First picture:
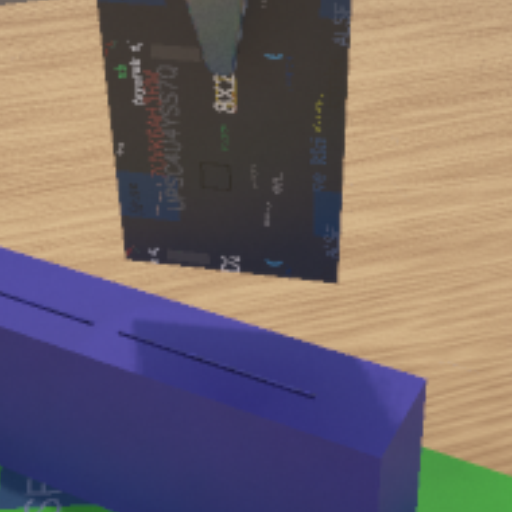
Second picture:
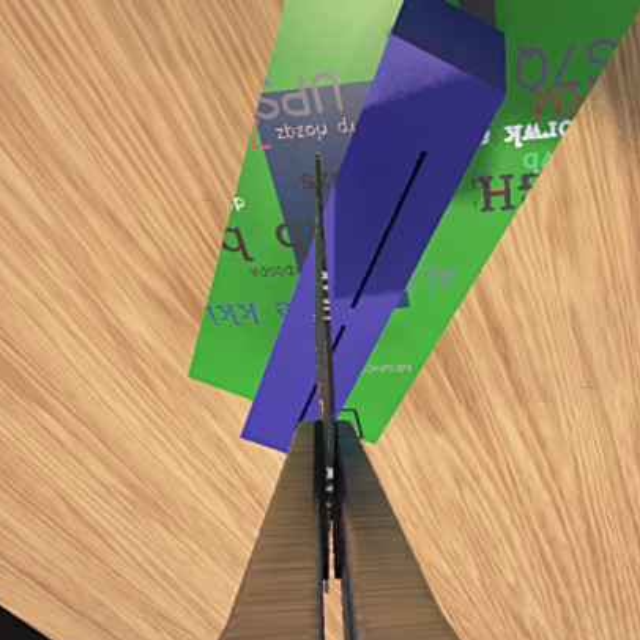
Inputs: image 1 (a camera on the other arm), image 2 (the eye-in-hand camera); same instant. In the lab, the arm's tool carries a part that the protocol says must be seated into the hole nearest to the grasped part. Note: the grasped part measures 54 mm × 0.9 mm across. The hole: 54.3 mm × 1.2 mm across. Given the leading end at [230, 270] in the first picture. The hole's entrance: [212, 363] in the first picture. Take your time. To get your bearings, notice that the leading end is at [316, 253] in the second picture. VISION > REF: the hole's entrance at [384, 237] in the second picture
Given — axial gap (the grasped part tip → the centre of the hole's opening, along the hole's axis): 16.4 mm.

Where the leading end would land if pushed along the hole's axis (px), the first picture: [230, 323]
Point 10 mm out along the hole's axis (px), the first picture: [211, 330]
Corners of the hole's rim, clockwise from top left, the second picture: [420, 154], [424, 156], [355, 306], [351, 304]

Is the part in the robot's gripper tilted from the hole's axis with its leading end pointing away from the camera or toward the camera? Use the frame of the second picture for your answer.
Away

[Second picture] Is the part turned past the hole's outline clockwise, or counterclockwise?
counterclockwise

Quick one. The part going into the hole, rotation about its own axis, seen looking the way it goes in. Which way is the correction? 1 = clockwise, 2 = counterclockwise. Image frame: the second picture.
1
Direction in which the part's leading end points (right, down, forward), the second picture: [-0.13, -0.70, 0.70]

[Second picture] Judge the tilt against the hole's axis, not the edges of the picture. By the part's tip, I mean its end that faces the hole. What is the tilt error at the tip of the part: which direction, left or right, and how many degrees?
Left, 11.7°

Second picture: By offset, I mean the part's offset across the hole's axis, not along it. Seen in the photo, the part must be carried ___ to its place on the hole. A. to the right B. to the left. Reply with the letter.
A

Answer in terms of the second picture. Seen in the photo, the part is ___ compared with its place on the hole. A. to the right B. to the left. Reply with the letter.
B
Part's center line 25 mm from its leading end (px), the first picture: [227, 198]
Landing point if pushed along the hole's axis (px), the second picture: [327, 223]
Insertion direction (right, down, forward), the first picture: [0.03, 0.89, 0.45]
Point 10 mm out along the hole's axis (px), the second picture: [380, 255]
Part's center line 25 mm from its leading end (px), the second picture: [319, 308]

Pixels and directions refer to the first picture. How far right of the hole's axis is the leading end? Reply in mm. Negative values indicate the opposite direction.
+5

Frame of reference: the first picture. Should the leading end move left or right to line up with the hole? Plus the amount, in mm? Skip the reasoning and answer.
5 mm left
